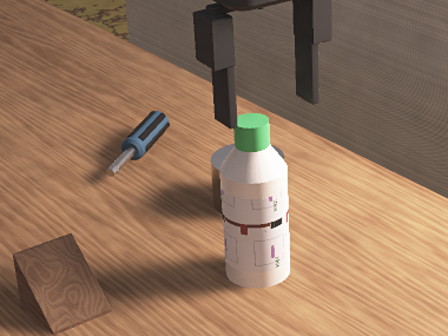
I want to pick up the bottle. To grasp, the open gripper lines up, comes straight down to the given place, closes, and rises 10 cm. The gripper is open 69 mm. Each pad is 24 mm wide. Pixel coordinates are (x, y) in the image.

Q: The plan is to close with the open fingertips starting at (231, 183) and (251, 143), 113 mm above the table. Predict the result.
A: A finger hits the bottle on the way in.
